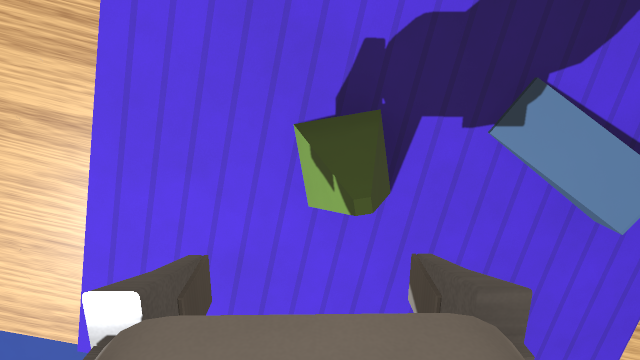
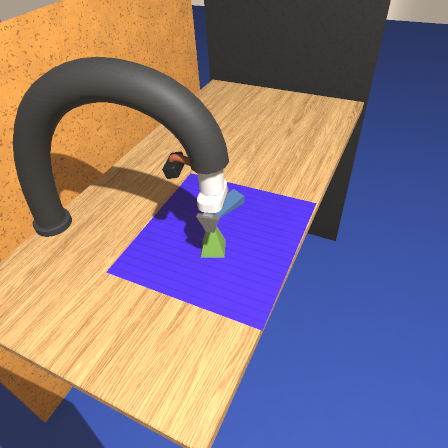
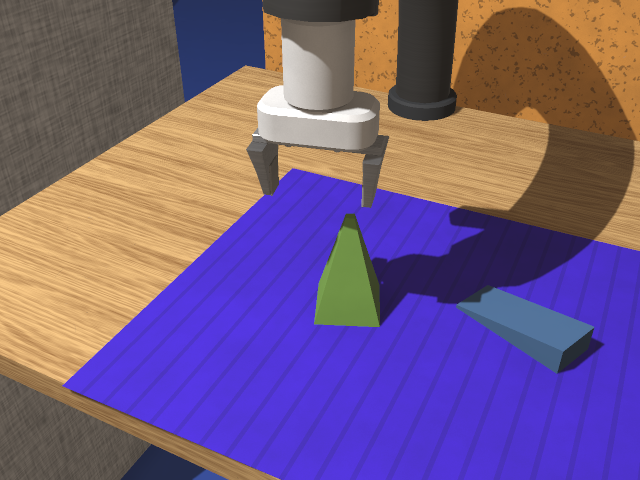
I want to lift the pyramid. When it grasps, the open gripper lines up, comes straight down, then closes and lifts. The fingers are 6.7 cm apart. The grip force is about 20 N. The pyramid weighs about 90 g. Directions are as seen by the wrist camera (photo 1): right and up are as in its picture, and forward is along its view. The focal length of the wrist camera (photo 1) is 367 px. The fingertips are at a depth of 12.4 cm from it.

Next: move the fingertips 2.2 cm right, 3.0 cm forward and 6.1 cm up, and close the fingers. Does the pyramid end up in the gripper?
No.

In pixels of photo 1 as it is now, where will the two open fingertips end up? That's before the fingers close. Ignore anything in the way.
(285, 112) and (445, 112)

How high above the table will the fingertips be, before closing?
7.1 cm

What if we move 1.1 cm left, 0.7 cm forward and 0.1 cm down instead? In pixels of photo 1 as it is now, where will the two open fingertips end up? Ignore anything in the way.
(186, 276) and (374, 275)

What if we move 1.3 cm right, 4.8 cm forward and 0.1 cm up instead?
(268, 249) and (411, 248)

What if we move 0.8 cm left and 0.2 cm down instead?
(188, 283) and (387, 281)
